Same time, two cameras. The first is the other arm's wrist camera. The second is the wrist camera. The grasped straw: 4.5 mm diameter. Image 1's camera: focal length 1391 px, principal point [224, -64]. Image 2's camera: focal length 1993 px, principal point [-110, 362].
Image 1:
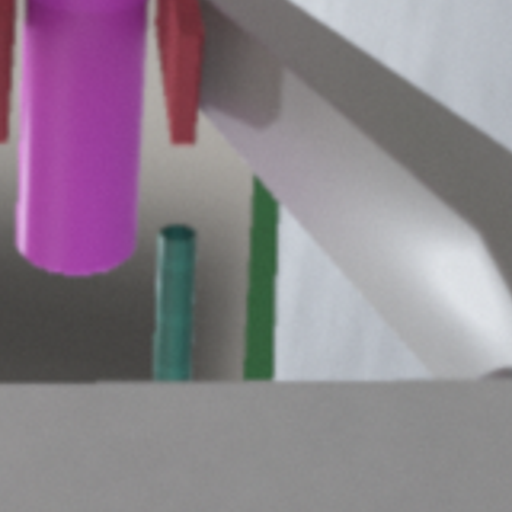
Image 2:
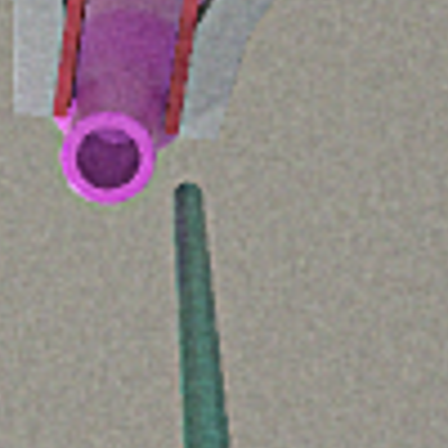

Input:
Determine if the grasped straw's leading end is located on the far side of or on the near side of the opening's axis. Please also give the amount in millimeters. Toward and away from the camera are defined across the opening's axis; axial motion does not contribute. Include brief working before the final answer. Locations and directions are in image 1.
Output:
Image 1: tip at [178, 232], opening at [77, 243]
Image 2: tip at [187, 197], opening at [108, 158]
Let g be the gap along the axis, d the offset away from image 1's camera, and s the offset to the right in image 1
s ≈ 11.7 mm
In image 1 it looks -1.5 mm out along the axis: 0.86 g - 0.5 d + 0.02 s = -1.5
In image 2 it looks 3.3 mm out along the axis: 0.24 g + 0.96 d - 0.12 s = 3.3
Solving: g = 0.7 mm, d = 4.7 mm
=> far side, 4.7 mm
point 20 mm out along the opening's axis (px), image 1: [70, 392]
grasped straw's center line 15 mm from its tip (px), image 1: [174, 343]
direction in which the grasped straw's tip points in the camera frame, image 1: [0.04, -0.96, -0.28]
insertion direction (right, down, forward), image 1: [0.07, -0.95, -0.30]
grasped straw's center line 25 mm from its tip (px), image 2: [190, 241]
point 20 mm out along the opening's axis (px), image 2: [101, 193]
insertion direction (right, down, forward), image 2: [0.15, -0.33, 0.93]
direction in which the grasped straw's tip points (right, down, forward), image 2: [0.12, -0.31, 0.94]
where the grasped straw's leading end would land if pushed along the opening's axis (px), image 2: [187, 196]
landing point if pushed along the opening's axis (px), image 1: [178, 227]

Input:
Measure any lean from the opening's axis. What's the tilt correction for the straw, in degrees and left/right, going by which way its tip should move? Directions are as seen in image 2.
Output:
2° right

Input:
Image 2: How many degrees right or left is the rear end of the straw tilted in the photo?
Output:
2° right.
